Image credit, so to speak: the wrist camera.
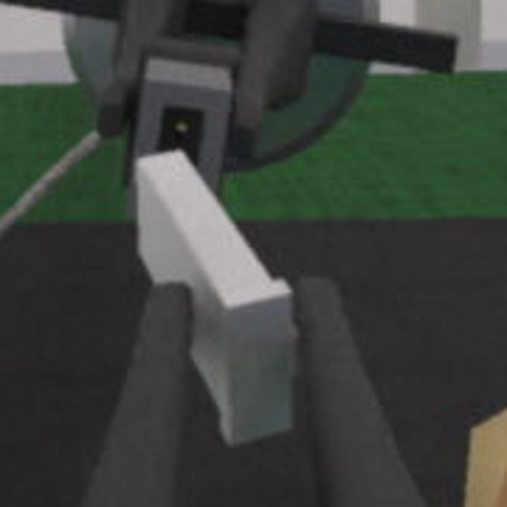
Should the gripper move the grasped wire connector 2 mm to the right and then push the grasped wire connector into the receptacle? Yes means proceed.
No. Swing the grasped wire connector's tail end 20 degrees to the left and 8 degrees toward the viewer, pivoting on its tip. Twist it 11 degrees clockwise, as seen from its tail end. Then make that move, and push it straight in.
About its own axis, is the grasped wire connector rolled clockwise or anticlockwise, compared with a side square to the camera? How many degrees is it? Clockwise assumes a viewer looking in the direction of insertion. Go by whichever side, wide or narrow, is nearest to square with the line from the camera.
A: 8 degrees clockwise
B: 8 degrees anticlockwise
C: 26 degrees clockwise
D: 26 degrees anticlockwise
C
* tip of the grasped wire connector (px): (160, 201)
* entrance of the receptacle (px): (178, 152)
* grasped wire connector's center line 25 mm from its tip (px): (239, 334)
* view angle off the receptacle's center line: 17 degrees
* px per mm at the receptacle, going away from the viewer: 7.5
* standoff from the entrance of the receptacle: 19 mm
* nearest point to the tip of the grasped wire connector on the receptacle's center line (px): (175, 204)
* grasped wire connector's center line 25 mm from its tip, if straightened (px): (150, 300)
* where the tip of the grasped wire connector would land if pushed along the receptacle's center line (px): (165, 150)
